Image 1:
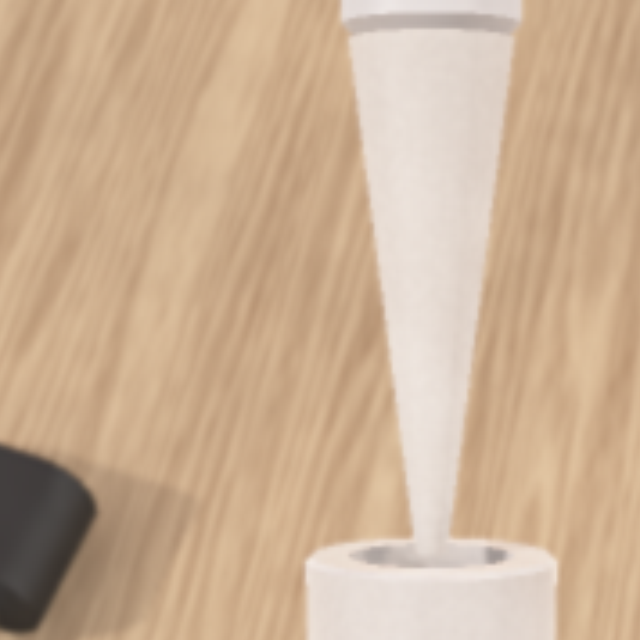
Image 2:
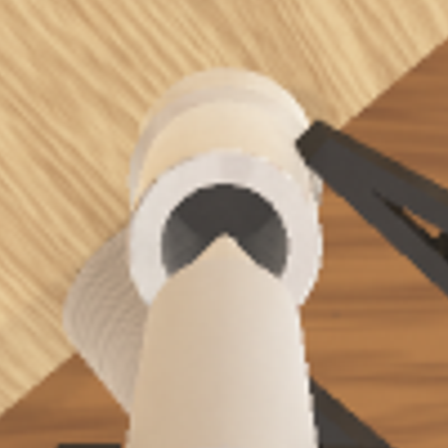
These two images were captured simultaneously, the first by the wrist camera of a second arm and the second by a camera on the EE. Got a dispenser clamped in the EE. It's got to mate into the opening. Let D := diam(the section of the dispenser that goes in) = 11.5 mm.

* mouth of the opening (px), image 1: (431, 555)
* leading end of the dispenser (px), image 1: (431, 553)
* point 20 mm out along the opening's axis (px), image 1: (431, 280)
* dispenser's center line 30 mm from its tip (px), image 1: (431, 131)
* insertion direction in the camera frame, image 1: [0.00, 0.96, 0.27]
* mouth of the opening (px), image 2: (224, 247)
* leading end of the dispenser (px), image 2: (224, 247)
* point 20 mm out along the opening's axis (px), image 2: (223, 289)
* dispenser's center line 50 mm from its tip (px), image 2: (222, 371)
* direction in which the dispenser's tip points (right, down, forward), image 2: [0.00, -0.25, 0.97]
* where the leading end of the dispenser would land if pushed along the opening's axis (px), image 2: (224, 247)
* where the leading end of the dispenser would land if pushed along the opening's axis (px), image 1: (431, 555)
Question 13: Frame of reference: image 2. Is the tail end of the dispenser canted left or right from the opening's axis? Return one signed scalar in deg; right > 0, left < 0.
0
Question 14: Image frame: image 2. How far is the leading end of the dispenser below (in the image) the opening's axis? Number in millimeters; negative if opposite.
0.0
